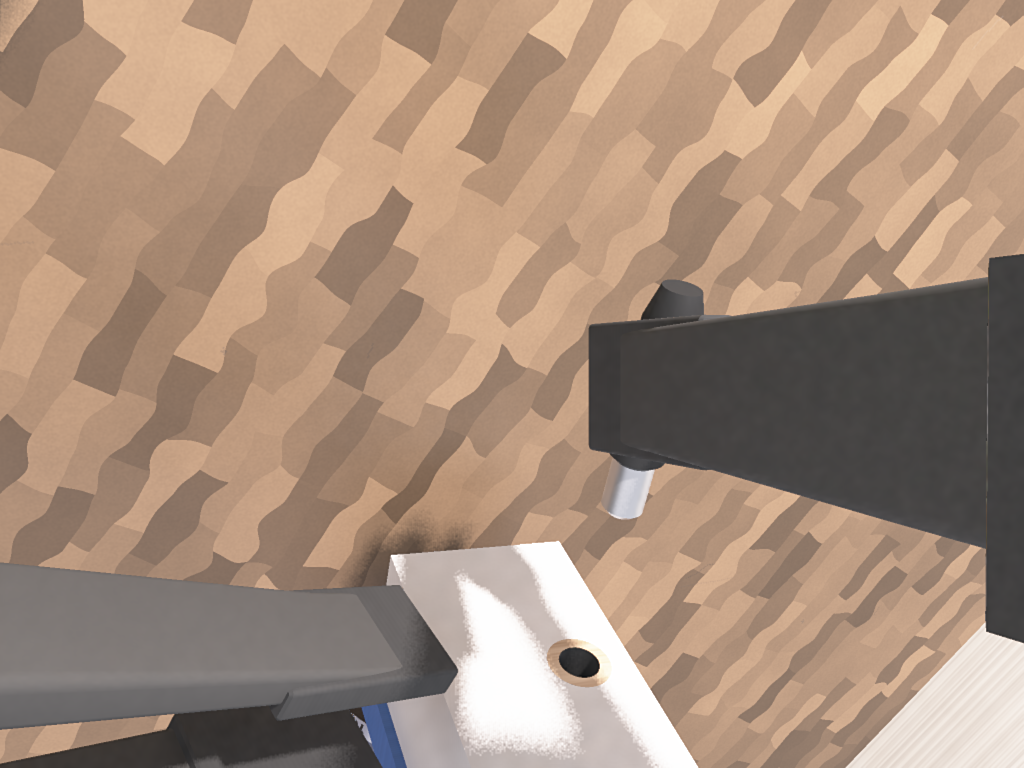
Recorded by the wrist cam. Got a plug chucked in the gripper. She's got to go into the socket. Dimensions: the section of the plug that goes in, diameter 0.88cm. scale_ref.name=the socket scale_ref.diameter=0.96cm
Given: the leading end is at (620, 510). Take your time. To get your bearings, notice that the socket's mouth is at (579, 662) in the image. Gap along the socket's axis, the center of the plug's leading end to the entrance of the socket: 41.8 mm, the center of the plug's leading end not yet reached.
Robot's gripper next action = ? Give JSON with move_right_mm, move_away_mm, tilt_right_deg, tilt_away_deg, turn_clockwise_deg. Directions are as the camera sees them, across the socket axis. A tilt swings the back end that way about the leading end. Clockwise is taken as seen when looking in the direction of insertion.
{"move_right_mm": 0.2, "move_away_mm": -0.2, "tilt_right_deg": 0, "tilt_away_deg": 0, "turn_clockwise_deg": 0}

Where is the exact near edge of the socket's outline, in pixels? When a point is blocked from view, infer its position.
(575, 676)

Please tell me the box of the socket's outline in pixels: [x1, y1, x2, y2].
[558, 647, 600, 678]

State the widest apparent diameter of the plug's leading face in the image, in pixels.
30 px

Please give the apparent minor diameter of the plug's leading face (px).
16 px

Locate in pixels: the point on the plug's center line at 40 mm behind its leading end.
(669, 336)

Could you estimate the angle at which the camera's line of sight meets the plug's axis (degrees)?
57°

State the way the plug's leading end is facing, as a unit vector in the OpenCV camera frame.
[-0.18, 0.88, 0.45]

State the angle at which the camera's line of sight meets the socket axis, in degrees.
48°

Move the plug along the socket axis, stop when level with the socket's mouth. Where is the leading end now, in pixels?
(578, 661)

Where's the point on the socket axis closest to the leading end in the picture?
(621, 511)

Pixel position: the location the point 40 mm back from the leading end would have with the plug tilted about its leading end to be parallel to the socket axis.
(669, 336)
